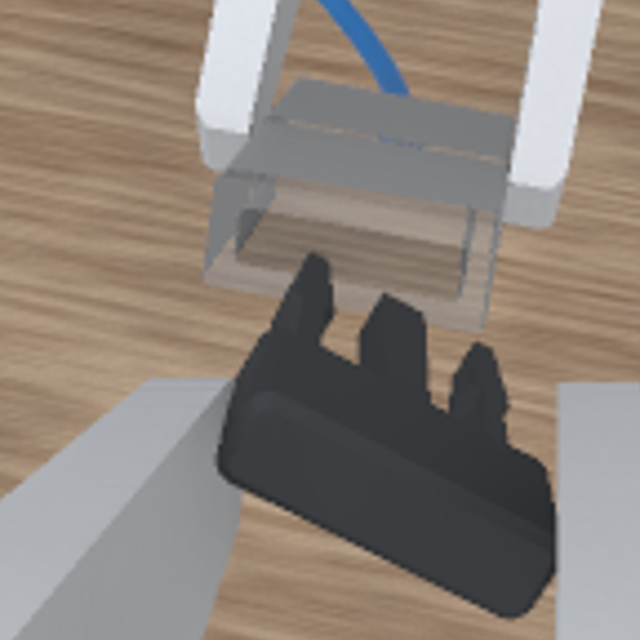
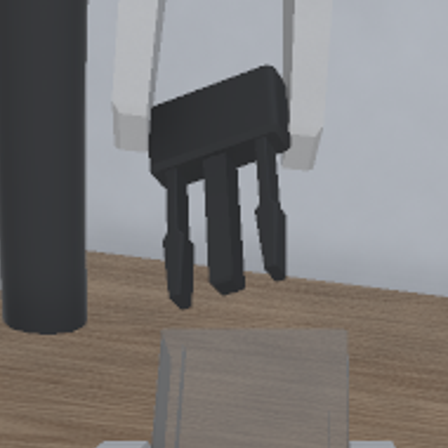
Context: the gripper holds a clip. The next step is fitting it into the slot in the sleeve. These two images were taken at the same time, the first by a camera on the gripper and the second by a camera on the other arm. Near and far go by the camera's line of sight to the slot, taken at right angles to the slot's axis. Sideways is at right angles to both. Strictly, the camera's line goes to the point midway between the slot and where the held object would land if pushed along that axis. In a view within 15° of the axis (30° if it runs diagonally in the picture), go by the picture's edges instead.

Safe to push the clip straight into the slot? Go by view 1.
Not yet. Swing the clip's back end 6° to the left, pivoting on its tip. Roll it 21° anticlockwise, as seen from its back end. Move the clip 5.9 mm to the left and 1.0 mm nearer to the camera. Then slide it straight in.

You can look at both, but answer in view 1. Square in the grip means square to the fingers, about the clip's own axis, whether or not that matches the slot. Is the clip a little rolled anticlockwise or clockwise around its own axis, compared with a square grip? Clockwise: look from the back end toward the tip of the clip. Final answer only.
Clockwise

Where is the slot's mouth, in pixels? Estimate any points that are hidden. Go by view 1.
(351, 255)

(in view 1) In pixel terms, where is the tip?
(391, 321)

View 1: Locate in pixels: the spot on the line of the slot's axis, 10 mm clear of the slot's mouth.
(339, 283)

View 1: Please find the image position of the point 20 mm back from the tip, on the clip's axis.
(392, 399)

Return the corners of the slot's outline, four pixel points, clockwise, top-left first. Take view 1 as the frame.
(240, 206), (470, 248), (460, 303), (232, 262)

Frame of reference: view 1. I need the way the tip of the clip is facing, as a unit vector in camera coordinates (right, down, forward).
[-0.09, -0.33, 0.94]

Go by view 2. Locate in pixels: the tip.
(227, 288)

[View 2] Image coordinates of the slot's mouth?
(257, 347)

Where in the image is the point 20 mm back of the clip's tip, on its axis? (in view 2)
(222, 192)

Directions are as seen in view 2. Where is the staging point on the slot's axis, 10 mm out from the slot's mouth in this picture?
(259, 293)

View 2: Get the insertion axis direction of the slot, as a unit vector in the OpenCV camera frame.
[0.00, 0.90, -0.43]

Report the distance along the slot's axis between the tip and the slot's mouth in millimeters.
12.4 mm

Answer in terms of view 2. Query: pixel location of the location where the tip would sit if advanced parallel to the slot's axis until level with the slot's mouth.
(223, 353)

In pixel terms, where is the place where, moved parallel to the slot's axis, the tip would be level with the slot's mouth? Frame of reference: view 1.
(402, 284)
